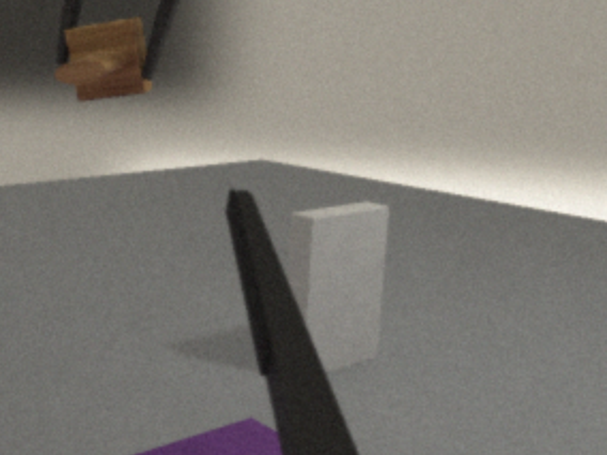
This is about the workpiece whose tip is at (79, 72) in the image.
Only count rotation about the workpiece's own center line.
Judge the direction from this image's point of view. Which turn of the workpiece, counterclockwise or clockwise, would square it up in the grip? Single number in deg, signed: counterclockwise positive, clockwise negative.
-16.2
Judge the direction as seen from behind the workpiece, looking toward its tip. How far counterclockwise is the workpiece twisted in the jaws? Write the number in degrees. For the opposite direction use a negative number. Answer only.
-16.2
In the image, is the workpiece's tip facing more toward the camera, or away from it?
toward
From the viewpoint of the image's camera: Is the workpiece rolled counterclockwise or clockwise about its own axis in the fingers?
counterclockwise
